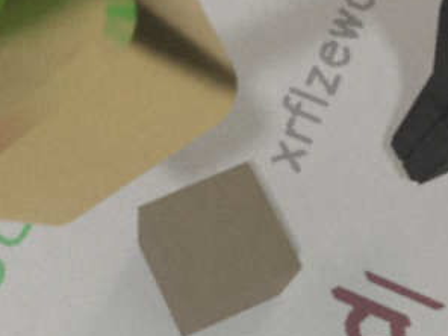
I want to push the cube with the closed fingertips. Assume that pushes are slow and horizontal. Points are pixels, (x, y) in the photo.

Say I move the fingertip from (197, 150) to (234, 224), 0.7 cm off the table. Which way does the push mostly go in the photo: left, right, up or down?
down

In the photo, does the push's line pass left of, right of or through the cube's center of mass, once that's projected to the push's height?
Right of it

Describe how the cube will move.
It slides, and turns clockwise by about 15° (seen from above).
